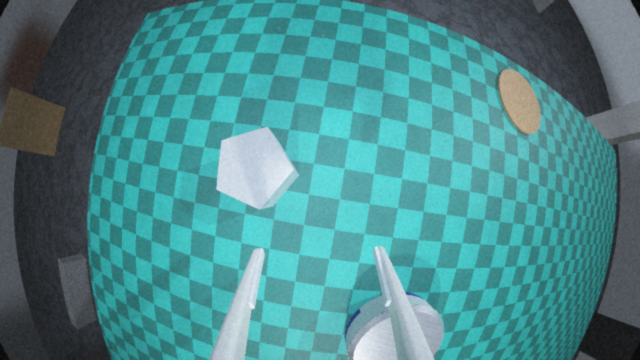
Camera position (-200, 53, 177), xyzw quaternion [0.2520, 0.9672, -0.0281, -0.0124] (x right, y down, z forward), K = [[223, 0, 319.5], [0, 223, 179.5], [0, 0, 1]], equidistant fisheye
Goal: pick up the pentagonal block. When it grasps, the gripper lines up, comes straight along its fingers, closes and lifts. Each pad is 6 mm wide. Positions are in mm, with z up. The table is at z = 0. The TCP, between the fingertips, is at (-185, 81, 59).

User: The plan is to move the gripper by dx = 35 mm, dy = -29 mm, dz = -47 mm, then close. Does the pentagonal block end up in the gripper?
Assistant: No

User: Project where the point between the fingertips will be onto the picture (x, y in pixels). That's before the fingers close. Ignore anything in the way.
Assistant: (259, 223)

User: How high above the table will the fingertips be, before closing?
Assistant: 12 mm

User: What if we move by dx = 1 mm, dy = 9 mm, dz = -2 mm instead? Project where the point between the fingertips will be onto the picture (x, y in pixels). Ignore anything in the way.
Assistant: (324, 265)

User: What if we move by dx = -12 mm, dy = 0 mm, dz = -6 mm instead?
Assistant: (337, 238)

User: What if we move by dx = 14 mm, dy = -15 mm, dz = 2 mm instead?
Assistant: (281, 241)

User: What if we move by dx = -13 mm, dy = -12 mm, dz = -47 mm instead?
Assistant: (325, 213)
